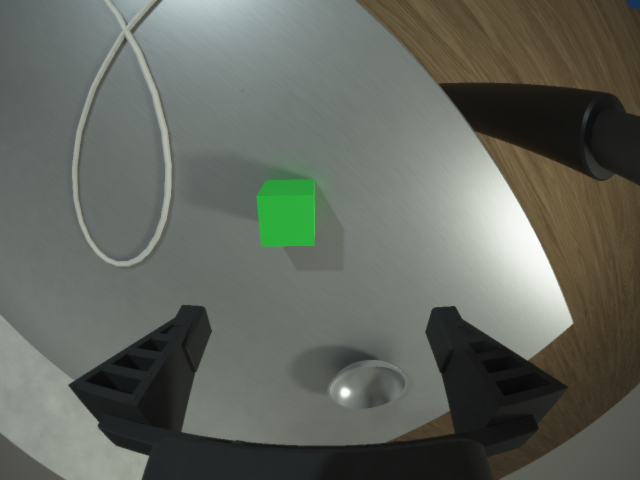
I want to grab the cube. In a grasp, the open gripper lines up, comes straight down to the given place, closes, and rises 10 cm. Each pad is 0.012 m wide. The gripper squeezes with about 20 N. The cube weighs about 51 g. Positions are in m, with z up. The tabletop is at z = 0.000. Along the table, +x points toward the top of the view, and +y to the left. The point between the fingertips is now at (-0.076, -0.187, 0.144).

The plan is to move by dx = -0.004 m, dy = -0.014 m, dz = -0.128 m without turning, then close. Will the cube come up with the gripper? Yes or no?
No
